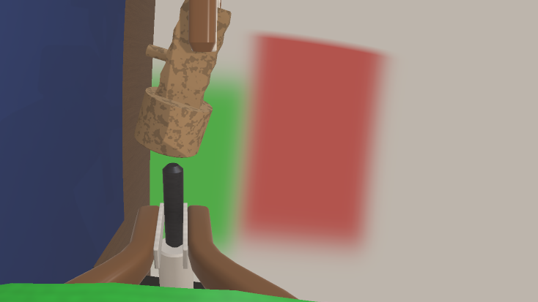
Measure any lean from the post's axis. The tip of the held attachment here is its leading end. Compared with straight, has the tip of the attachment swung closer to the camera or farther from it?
farther
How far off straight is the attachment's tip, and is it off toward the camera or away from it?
4°, away from the camera
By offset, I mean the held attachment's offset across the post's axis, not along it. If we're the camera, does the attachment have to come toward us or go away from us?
toward us
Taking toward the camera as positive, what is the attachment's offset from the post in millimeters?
-1.4 mm
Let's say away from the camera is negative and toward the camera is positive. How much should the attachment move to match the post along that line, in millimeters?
+1.4 mm
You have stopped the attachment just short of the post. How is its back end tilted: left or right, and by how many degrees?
Right, 17°
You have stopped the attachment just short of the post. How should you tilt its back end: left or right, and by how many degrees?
Left, 17°
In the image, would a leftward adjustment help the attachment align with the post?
No
